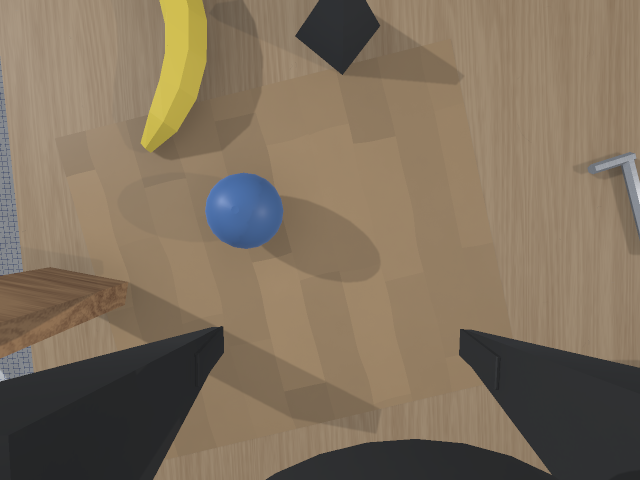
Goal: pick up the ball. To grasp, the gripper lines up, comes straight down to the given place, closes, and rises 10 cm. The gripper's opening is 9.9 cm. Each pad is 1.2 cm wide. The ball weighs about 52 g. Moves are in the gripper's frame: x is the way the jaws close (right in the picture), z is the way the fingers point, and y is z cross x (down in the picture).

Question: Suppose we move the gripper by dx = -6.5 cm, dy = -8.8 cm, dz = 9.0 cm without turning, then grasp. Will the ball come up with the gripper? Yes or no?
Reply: No

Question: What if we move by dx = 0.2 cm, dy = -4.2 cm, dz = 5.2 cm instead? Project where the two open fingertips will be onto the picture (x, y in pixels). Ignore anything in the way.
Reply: (254, 233) and (423, 235)

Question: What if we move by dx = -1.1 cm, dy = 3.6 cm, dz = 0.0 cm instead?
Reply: (197, 422) and (429, 424)

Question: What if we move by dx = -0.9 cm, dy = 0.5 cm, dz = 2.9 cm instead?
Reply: (223, 325) and (414, 327)

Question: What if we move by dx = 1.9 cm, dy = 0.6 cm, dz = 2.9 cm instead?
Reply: (279, 329) and (469, 331)

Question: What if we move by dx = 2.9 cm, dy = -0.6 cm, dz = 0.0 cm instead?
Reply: (293, 326) and (528, 329)

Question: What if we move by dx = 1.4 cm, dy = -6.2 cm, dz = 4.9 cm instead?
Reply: (274, 199) and (447, 201)

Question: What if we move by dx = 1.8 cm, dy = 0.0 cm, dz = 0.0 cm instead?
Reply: (266, 339) and (501, 342)

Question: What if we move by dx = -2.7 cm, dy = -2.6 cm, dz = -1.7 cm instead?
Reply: (132, 285) and (409, 288)
